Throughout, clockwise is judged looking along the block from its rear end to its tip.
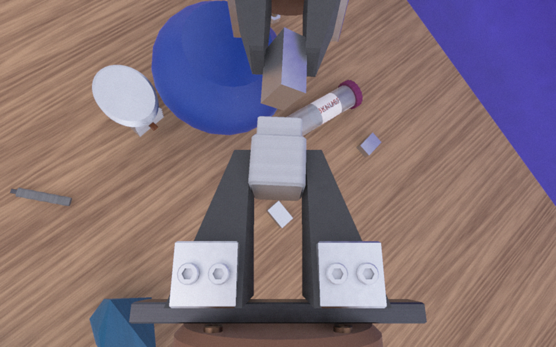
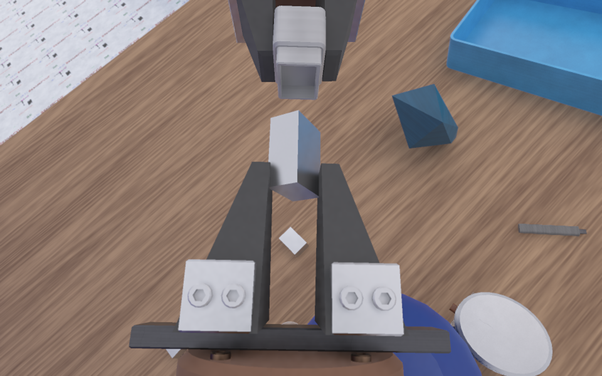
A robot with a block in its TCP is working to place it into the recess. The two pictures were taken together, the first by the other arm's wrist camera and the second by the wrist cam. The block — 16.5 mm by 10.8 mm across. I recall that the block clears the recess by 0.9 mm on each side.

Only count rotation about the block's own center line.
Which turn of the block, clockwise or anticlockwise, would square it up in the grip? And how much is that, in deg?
clockwise, 30°
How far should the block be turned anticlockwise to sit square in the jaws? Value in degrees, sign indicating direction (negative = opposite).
-30
